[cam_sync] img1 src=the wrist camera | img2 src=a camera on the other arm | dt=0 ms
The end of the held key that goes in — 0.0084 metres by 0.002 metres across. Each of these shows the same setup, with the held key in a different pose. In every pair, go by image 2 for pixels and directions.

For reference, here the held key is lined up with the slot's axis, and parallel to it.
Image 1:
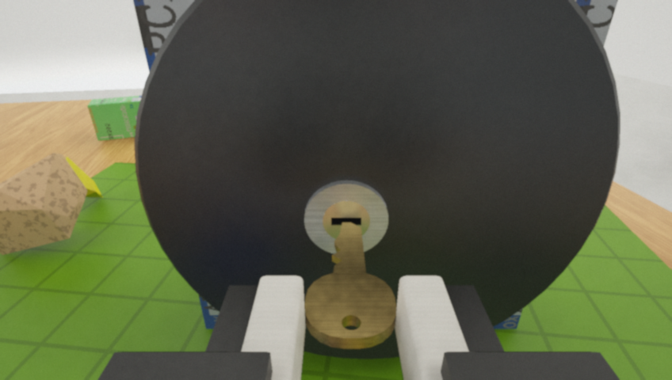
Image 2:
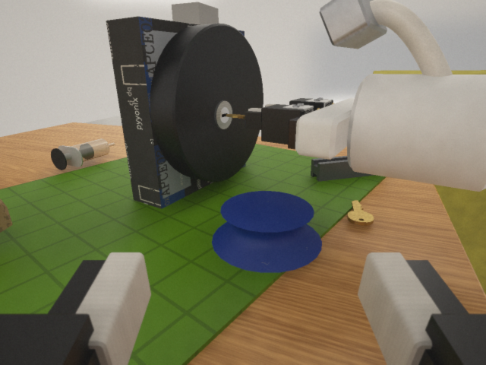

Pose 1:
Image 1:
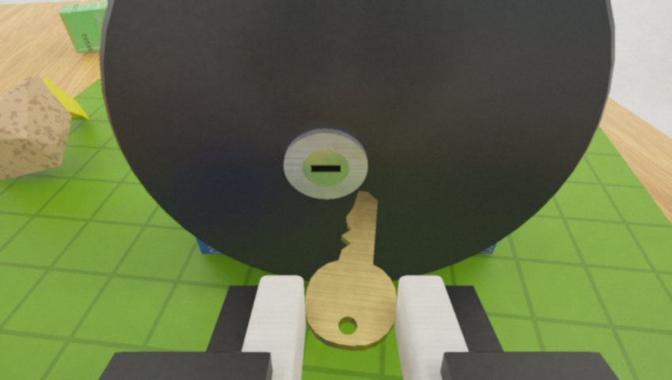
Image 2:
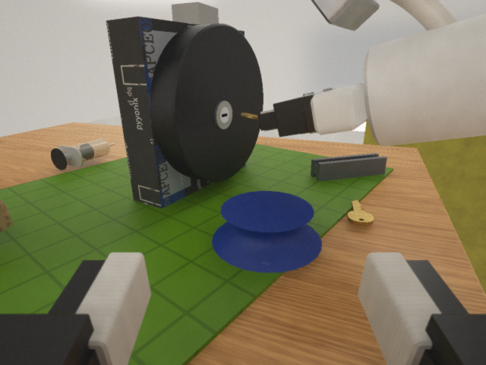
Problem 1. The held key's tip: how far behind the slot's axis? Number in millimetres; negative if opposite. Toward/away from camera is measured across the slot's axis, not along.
+10

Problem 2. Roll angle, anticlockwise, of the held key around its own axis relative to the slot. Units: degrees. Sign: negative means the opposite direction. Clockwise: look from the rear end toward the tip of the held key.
0
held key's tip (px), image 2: (241, 114)
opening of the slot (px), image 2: (224, 115)

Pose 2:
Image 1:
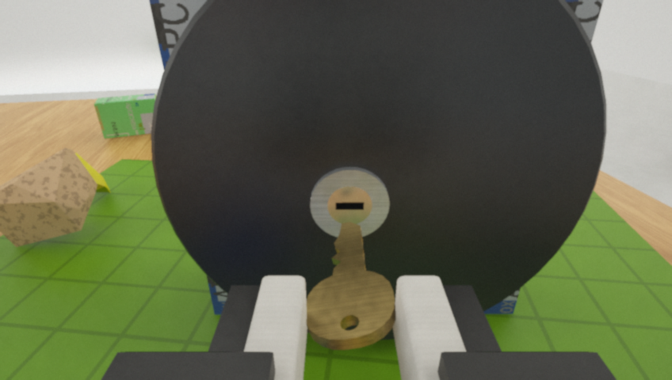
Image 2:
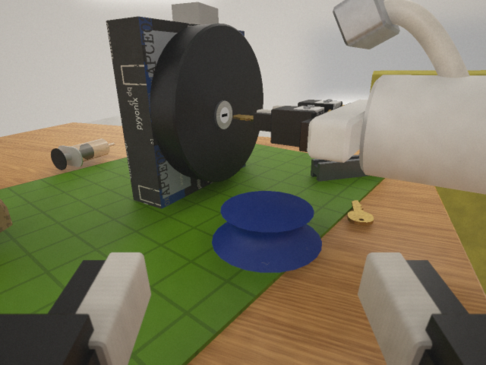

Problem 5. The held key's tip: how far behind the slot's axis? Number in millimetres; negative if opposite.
-1

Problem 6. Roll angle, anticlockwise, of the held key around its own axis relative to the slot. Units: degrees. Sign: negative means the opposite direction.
+12
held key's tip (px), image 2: (233, 116)
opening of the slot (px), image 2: (224, 115)
